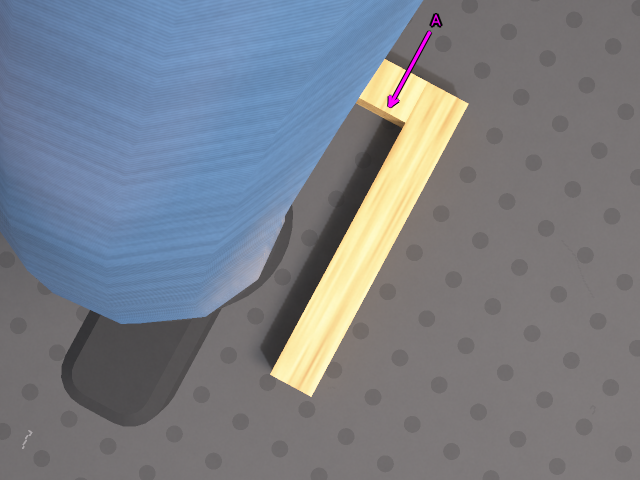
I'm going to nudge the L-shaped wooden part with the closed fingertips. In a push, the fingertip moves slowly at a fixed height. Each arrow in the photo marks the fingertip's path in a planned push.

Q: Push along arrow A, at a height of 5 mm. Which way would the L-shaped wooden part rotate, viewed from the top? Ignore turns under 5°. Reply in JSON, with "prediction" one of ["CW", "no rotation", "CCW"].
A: {"prediction": "no rotation"}
